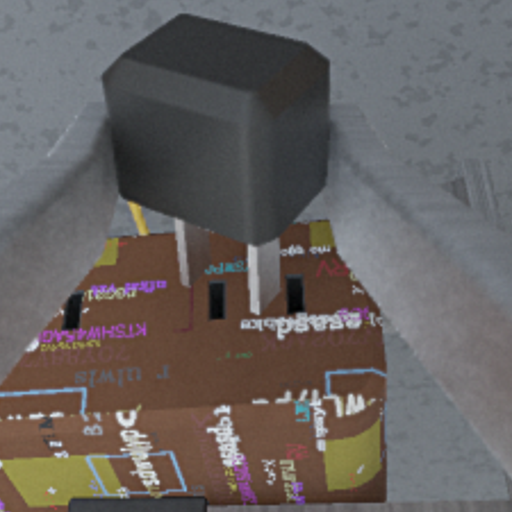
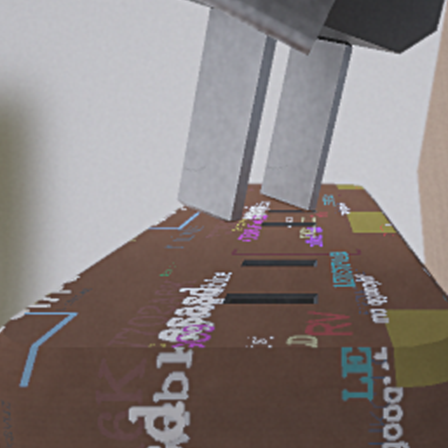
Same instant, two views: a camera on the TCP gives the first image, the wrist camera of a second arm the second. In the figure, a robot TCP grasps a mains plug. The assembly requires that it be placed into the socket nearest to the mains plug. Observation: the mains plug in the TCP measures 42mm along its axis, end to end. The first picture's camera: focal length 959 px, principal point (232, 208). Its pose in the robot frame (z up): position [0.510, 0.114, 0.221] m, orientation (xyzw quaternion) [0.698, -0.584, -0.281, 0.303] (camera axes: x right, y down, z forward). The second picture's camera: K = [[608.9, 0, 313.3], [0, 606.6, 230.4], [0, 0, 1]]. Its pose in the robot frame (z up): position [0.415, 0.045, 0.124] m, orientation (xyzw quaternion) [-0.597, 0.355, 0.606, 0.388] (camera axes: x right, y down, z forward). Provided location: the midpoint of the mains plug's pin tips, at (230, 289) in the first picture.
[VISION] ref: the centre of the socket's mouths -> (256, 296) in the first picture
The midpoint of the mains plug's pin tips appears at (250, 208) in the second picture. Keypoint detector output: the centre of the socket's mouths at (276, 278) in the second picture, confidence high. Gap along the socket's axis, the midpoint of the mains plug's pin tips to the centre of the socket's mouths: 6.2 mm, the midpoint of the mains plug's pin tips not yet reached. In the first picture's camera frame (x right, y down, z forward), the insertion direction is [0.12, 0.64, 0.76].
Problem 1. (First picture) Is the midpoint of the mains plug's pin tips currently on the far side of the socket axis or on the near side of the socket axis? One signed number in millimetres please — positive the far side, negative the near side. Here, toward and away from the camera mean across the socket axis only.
-2.1
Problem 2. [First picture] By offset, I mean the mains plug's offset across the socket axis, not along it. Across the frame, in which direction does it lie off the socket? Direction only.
left
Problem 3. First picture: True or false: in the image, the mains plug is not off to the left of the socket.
False
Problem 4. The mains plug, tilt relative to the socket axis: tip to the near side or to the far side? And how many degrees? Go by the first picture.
Near side, 12°
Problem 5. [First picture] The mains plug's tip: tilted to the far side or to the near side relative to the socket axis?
Near side
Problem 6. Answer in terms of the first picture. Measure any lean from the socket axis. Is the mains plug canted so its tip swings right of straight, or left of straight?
Left
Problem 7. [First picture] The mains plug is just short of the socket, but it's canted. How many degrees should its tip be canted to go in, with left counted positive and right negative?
-6°
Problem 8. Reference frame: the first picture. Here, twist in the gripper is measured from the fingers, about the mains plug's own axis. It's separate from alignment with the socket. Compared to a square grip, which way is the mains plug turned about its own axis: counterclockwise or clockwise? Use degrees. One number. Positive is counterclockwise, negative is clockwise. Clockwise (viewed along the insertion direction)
-33
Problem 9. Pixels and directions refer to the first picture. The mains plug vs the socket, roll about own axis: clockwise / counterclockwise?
Clockwise
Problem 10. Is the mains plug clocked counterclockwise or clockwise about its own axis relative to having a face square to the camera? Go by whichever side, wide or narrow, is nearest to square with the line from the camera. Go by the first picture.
Clockwise
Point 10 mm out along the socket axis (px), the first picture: (249, 259)
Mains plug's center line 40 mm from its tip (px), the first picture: (215, 61)
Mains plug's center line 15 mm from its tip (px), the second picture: (282, 53)
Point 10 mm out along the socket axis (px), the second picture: (274, 173)
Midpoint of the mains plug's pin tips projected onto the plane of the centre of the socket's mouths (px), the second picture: (252, 270)
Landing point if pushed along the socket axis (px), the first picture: (235, 311)
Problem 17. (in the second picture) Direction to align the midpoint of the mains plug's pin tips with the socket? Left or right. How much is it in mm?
Right, 2.3 mm
